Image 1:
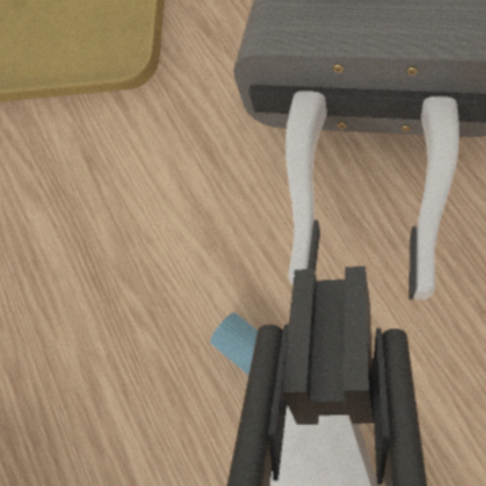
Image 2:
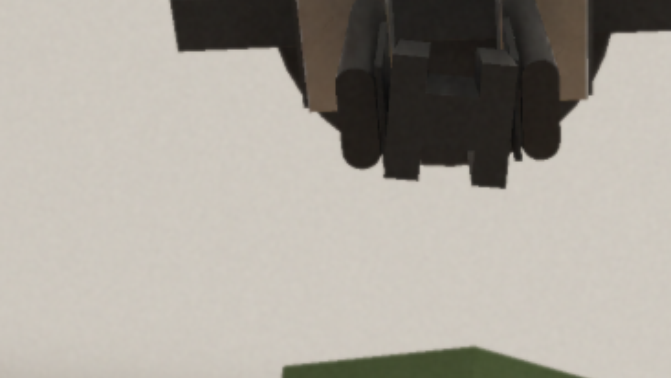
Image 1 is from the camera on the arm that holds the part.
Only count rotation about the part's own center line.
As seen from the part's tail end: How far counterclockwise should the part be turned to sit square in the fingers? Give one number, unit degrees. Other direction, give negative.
-8

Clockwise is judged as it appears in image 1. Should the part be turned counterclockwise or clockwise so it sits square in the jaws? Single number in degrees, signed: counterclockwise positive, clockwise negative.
-8

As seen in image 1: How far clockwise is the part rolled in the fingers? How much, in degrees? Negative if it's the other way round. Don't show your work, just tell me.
-8

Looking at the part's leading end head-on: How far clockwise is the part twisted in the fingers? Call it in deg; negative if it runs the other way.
8

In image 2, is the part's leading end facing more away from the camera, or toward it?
Toward
